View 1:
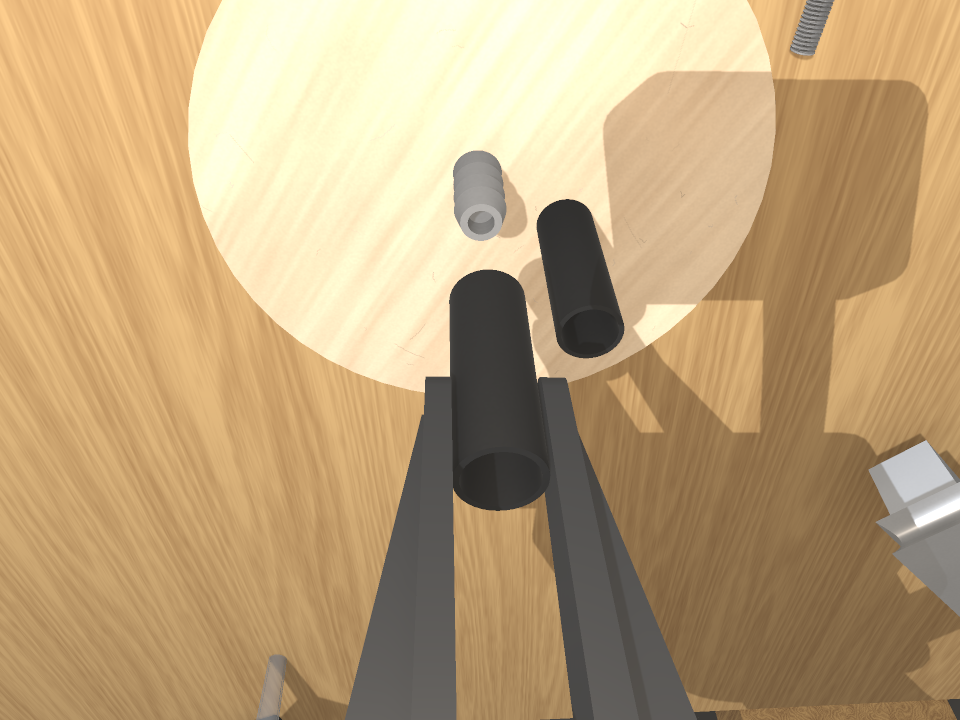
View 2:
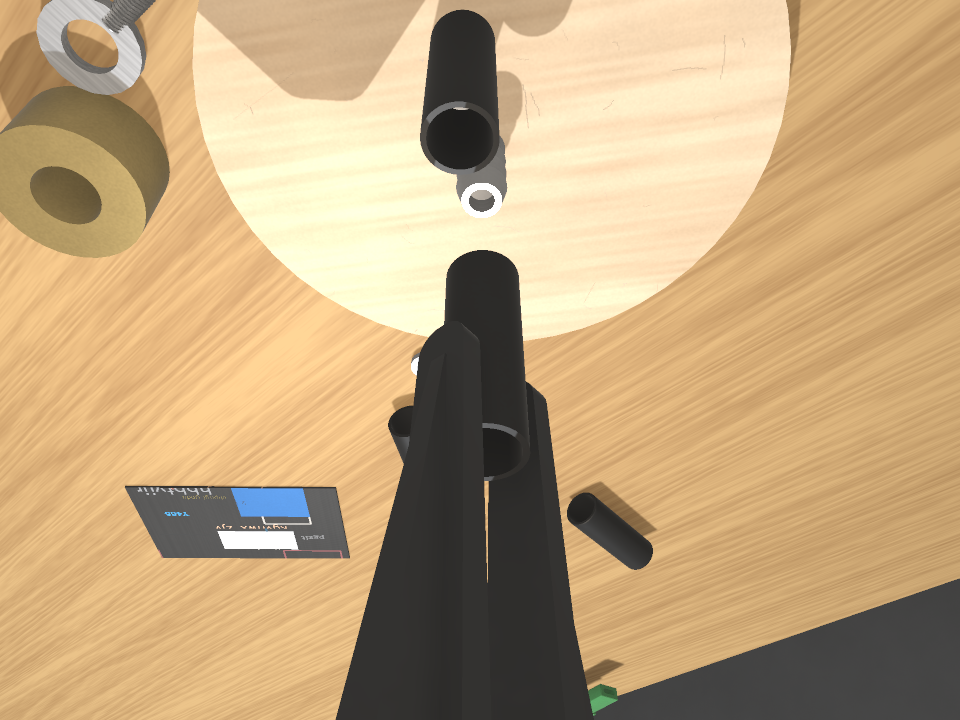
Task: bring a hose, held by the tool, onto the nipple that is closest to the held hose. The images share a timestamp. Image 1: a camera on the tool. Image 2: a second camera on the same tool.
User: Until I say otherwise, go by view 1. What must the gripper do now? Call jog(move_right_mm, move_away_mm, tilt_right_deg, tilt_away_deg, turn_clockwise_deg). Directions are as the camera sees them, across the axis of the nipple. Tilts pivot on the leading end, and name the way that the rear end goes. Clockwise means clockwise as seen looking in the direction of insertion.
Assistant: jog(0.0, 0.0, 0, 0, 0)
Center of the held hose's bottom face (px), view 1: (487, 300)
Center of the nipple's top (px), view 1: (481, 222)
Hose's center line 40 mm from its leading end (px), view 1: (499, 455)
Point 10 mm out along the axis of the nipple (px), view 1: (483, 247)
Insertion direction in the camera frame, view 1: [-0.04, -0.66, 0.75]
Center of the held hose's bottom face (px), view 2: (482, 278)
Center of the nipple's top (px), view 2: (481, 200)
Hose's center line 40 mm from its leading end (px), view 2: (484, 429)
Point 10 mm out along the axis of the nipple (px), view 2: (482, 225)
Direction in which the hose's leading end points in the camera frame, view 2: [0.00, -0.70, 0.71]
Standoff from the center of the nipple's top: 28.9 mm
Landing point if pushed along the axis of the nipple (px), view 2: (481, 200)
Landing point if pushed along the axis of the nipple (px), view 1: (481, 222)

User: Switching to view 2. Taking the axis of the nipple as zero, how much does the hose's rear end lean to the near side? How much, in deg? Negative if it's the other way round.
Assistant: 0
